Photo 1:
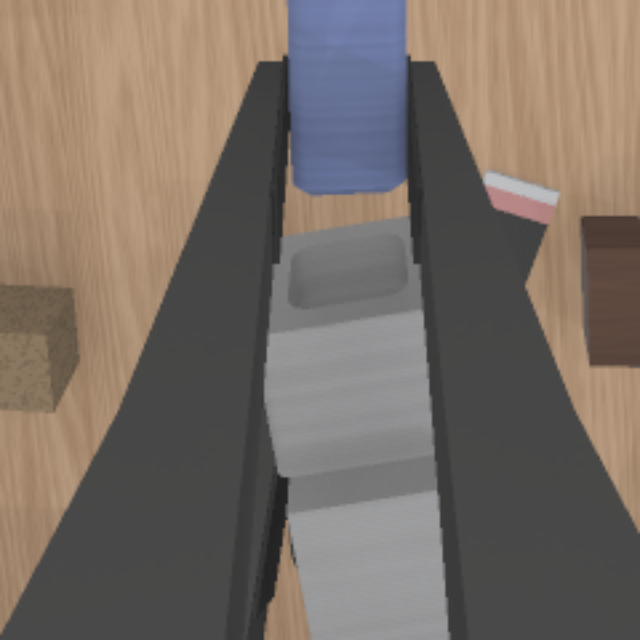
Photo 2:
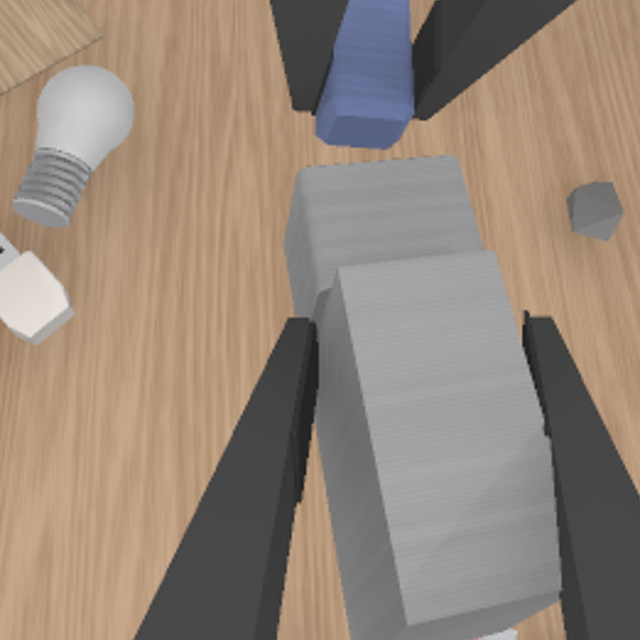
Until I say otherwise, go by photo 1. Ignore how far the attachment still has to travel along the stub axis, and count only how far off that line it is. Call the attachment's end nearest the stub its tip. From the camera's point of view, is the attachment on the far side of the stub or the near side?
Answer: The near side

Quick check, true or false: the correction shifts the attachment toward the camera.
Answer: False

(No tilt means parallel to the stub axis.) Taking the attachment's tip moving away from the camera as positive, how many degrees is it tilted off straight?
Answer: 7.5°

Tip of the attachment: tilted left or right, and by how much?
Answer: Left by 9.1°
